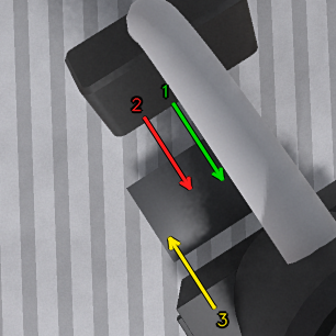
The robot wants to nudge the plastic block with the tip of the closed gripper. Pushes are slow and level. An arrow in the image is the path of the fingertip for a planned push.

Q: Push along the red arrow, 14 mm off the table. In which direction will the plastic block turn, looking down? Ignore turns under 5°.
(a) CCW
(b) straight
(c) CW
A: b
